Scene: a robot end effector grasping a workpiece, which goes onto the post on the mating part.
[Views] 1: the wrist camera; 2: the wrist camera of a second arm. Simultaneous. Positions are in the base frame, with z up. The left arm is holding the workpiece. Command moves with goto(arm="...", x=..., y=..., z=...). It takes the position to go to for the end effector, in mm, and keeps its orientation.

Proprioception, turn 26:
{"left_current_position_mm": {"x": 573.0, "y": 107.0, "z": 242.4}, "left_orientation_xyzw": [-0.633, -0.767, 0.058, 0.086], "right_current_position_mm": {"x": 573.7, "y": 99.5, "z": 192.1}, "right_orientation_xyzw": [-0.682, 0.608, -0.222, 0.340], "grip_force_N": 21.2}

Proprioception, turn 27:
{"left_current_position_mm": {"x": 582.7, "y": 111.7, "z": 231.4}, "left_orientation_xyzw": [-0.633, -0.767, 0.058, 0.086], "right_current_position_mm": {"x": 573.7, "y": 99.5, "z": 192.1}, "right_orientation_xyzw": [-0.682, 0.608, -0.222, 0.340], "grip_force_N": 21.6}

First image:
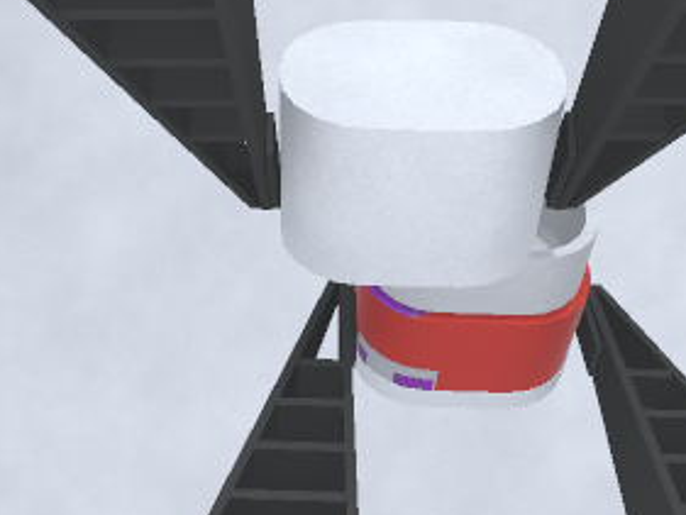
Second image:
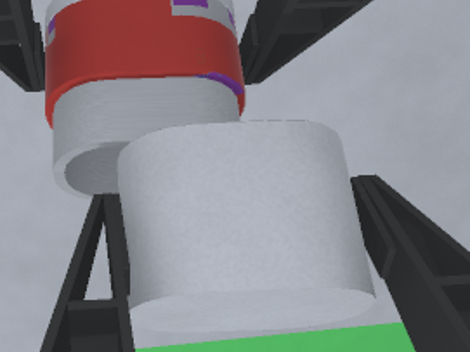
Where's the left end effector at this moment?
{"x": 582.7, "y": 111.7, "z": 231.4}
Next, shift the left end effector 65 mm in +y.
goto(arm="left", x=582.7, y=176.7, z=231.4)
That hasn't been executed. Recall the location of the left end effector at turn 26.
{"x": 573.0, "y": 107.0, "z": 242.4}
